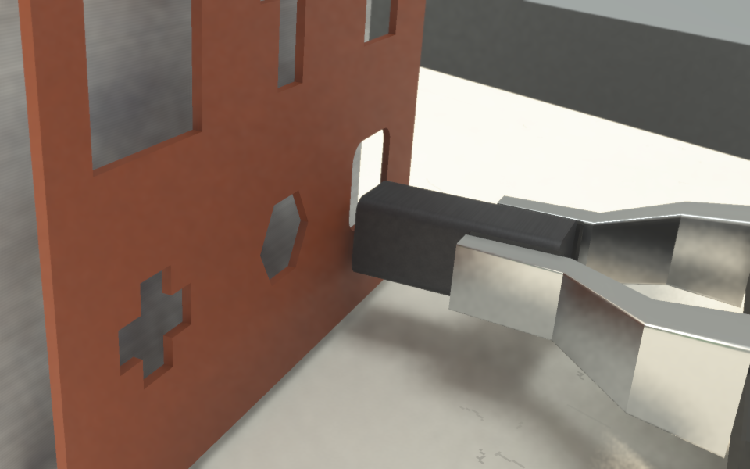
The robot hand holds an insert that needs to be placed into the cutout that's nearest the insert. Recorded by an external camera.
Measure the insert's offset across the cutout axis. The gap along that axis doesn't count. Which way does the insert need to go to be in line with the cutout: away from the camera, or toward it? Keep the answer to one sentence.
It needs to go toward the camera.
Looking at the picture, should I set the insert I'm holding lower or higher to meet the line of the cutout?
higher
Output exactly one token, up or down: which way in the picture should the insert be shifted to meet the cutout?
up
